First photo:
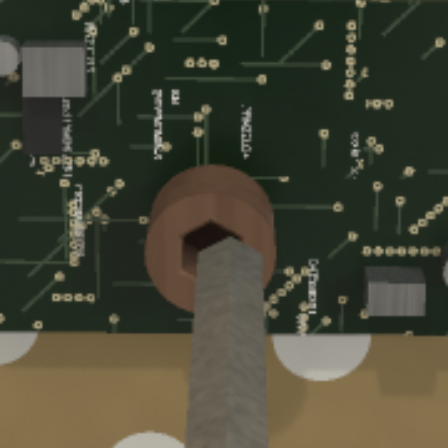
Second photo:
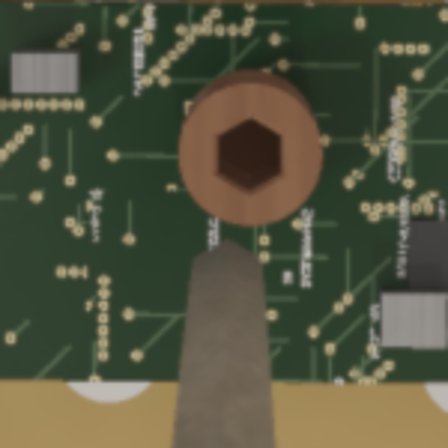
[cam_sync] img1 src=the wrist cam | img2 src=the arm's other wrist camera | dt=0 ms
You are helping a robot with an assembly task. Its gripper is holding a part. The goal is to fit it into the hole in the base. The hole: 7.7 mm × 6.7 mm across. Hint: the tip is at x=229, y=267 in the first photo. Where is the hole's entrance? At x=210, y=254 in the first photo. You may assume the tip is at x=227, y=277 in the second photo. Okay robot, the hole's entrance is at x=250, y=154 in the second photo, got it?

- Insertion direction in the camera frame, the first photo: [-0.01, -0.29, 0.96]
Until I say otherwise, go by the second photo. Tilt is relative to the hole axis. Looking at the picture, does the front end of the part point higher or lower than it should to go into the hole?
lower
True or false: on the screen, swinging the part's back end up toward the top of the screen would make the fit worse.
True
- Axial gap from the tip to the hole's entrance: 20.0 mm
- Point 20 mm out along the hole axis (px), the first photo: x=206, y=334
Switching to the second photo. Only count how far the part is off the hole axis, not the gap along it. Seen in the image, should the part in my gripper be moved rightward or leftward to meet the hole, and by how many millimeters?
Rightward, 2.3 mm
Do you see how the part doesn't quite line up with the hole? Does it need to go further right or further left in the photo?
It needs to go further right.
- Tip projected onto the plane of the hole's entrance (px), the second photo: x=228, y=223
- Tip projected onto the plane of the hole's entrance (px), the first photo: x=230, y=195
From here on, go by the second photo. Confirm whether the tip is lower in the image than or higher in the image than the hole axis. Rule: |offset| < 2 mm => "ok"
Lower
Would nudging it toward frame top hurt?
No
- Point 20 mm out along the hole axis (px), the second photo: x=252, y=198
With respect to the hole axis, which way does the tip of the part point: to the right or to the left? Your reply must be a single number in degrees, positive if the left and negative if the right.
0
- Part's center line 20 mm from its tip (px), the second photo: x=225, y=340
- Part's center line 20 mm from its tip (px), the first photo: x=227, y=371
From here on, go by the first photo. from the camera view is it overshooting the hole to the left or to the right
to the right
